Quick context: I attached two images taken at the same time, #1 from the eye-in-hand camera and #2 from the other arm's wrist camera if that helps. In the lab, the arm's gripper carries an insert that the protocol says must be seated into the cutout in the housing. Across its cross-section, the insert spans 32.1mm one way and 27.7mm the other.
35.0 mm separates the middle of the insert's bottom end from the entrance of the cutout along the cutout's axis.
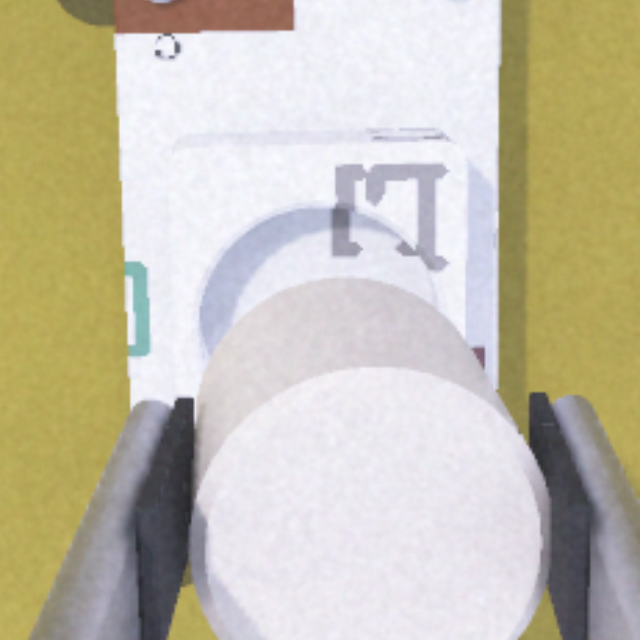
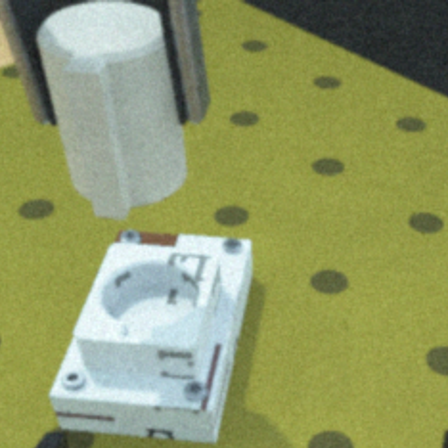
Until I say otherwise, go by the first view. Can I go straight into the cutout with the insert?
Yes. It's lined up and straight, so slide it straight in.
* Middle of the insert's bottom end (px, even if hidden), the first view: x=341, y=418
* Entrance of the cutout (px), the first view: x=320, y=329
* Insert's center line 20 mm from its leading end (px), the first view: x=359, y=488
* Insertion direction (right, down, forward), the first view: [-0.06, -0.23, 0.97]
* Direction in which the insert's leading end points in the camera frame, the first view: [-0.07, -0.23, 0.97]
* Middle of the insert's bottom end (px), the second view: x=130, y=178
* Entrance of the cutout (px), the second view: x=150, y=291
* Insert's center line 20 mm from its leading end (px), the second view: x=116, y=95
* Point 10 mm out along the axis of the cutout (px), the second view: x=145, y=262
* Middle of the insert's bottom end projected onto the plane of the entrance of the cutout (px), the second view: x=150, y=291
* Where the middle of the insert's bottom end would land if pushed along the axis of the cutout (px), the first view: x=320, y=329
